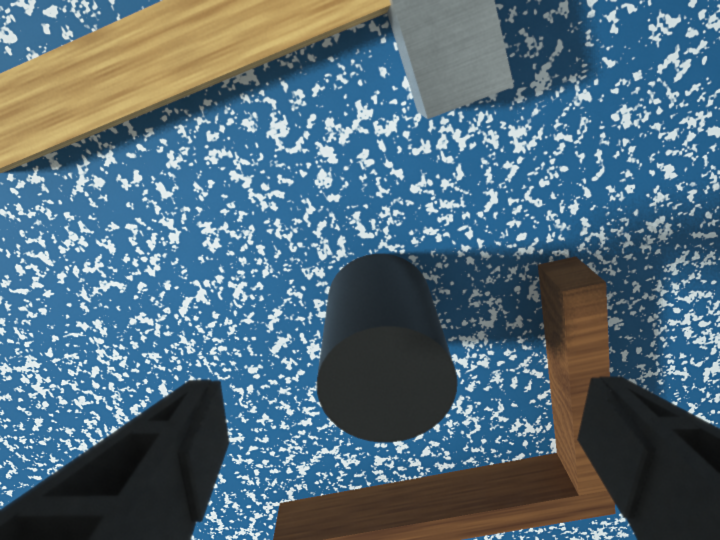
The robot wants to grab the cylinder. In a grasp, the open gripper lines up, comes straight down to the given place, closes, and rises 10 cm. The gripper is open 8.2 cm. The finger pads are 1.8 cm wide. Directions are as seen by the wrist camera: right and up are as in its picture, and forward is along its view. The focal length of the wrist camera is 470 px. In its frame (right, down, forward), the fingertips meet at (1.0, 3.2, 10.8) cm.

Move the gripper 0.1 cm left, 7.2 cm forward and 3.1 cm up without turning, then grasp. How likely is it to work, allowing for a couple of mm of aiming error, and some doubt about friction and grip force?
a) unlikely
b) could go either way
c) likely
b

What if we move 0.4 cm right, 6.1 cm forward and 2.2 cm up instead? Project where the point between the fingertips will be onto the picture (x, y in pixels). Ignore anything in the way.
(398, 297)

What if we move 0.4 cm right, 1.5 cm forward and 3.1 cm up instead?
(414, 275)

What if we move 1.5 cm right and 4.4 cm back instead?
(542, 507)

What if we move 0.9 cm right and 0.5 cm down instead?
(445, 432)
